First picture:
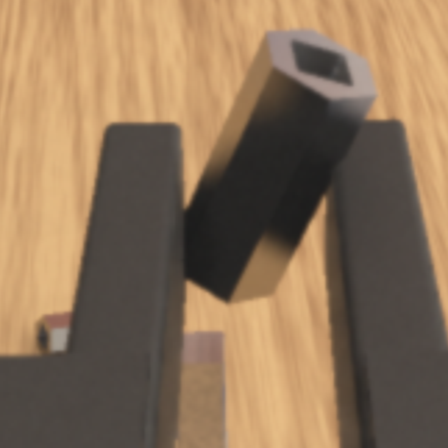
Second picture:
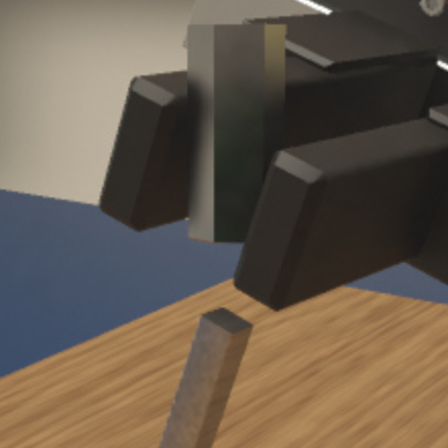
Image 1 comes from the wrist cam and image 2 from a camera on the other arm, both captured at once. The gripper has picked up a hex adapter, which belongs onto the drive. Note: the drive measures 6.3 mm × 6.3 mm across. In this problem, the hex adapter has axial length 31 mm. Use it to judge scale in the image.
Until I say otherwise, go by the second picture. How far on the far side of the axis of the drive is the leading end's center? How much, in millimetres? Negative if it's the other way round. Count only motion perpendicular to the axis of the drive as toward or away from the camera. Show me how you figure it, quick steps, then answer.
The second picture: leading end at [235, 238], drive at [227, 320]
The first picture: leading end at [222, 267], drive at [199, 347]
Let g be the gap along the axis, d the offset away from the second picture's camera, and s the offset to the right in the second picture
s ≈ -2.8 mm
In the second picture it looks 12.0 mm out along the axis: 0.91 g + 0.42 d = 12.0
In the first picture it looks 9.5 mm out along the axis: 0.78 g - 0.57 d - 0.26 s = 9.5
Solving: g = 12.4 mm, d = 1.6 mm
=> 1.6

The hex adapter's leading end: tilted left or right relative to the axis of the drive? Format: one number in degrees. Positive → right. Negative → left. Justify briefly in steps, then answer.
Leading end at [235, 238]
30 mm back along its center line: [236, 29]
If it were straight, that would be at [297, 45]
The difference has a component of 64.5 px left
At about 7.05 px/mm, that's 64.5 / 7.05 = 9.1 mm
Its back end leans asin(9.1 / 30) = 18° that way, so its leading end points right
=> 18

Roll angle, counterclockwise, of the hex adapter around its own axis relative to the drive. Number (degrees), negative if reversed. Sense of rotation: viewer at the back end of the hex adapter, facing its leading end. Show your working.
Across its leading end, its midline runs from [198, 236] to [272, 240]
Matched to the drive, that would run from [201, 235] to [270, 241]
So it's rolled about 6° counterclockwise
=> 6

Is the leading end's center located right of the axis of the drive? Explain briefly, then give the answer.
Leading end at [235, 238], drive at [227, 320]
Gap along the axis ≈ 12.4 mm
Pushed straight on, it lands at [211, 310]
Its miss has a component of 18.0 px left
Scale that way ≈ 6.49 px/mm
Offset = 18.0 / 6.49 = 2.8 mm
=> no

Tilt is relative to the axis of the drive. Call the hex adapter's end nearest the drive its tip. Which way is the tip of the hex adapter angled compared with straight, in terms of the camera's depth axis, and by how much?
Toward the camera, 14°

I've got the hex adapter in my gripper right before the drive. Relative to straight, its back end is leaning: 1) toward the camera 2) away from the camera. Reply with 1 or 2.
2

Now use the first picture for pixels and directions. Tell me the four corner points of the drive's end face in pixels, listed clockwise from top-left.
[175, 332], [224, 331], [224, 363], [173, 363]

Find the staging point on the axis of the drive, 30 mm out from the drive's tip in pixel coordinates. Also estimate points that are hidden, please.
[190, 141]

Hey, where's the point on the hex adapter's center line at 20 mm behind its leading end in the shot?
[284, 139]

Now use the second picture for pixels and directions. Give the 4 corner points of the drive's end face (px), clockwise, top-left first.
[199, 315], [222, 306], [255, 325], [232, 334]

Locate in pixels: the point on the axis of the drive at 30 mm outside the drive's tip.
[288, 138]

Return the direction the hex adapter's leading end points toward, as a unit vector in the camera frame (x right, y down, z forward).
[0.00, 0.96, 0.27]

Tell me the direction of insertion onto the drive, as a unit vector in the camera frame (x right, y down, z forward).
[-0.27, 0.82, 0.50]

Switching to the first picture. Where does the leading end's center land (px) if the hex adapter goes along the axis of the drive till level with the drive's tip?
[224, 347]

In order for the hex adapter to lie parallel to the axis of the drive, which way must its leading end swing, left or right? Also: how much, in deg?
22° right

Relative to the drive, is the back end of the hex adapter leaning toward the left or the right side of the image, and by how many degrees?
Toward the right side, 22 degrees
